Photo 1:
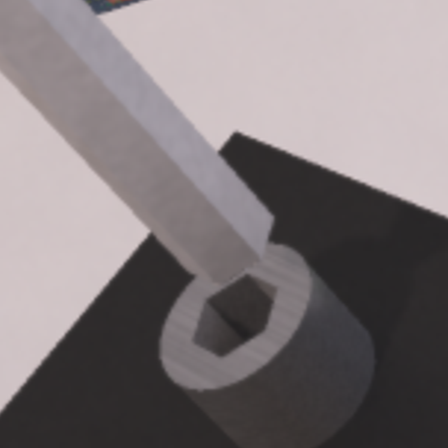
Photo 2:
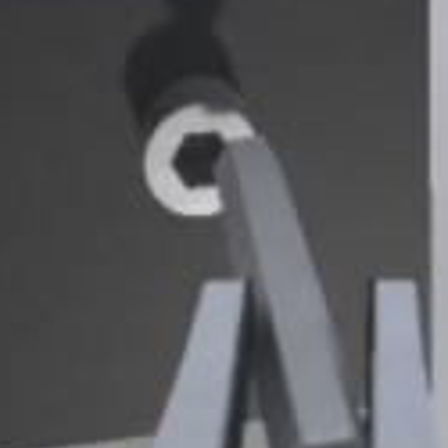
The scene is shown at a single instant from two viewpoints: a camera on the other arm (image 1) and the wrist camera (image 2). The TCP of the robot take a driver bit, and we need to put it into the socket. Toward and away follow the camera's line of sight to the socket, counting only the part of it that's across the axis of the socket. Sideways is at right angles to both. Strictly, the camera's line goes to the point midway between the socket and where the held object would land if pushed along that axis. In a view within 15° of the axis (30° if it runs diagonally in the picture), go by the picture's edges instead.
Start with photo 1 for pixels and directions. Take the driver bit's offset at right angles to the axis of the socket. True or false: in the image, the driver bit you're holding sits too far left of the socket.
False
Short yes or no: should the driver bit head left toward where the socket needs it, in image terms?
Yes
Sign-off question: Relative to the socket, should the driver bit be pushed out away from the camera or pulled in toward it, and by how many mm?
Out away from the camera, 3.7 mm
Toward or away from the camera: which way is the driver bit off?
Toward the camera
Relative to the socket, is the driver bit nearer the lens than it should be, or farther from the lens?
Nearer
